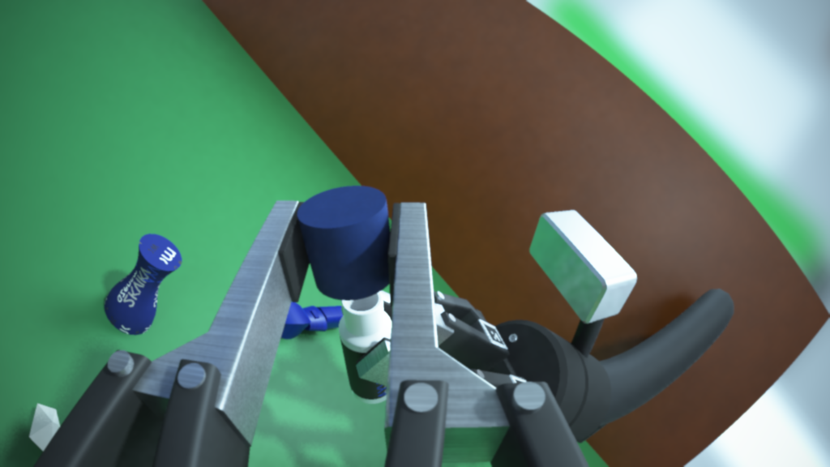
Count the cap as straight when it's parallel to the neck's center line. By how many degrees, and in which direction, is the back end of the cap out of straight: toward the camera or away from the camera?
8°, away from the camera

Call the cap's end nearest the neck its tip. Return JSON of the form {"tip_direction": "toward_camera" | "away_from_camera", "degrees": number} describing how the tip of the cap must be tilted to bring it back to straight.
{"tip_direction": "away_from_camera", "degrees": 8}

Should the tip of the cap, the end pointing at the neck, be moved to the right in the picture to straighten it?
No

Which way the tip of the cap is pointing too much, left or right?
It points too much to the right.

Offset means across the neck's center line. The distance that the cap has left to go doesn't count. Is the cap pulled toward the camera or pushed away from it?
pulled
